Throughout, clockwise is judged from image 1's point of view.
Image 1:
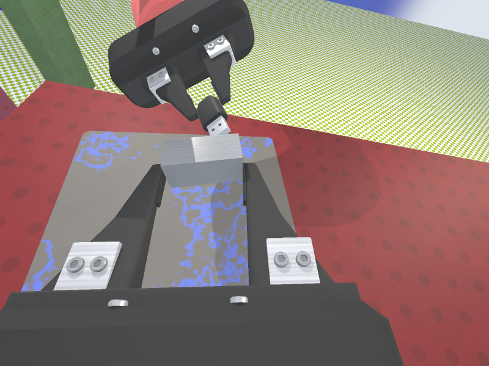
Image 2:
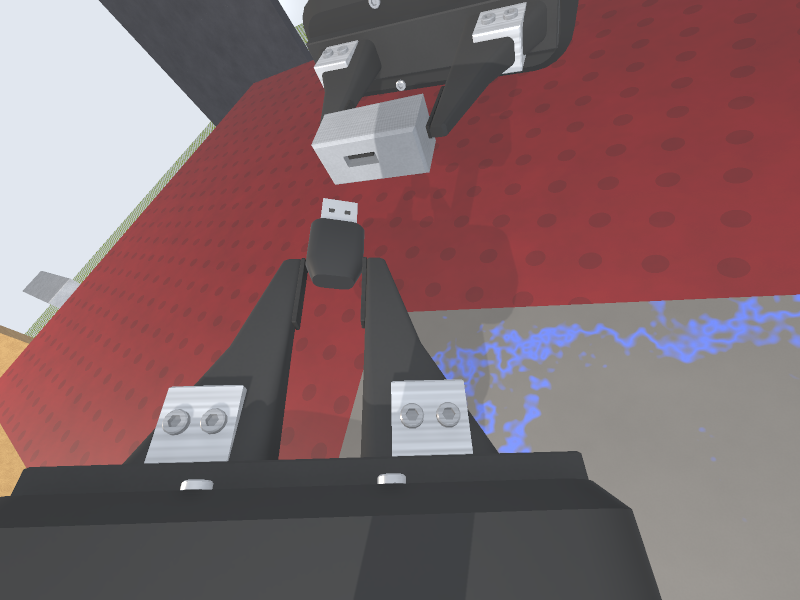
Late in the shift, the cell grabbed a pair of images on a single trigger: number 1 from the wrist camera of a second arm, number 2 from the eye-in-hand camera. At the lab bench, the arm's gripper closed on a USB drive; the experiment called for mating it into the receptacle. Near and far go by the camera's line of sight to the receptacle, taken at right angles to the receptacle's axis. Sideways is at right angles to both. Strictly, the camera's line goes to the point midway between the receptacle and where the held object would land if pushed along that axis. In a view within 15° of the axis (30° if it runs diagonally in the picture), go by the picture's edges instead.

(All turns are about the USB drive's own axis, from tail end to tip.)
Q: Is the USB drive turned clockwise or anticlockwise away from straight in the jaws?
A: anticlockwise

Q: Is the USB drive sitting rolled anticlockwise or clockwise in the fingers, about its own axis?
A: anticlockwise
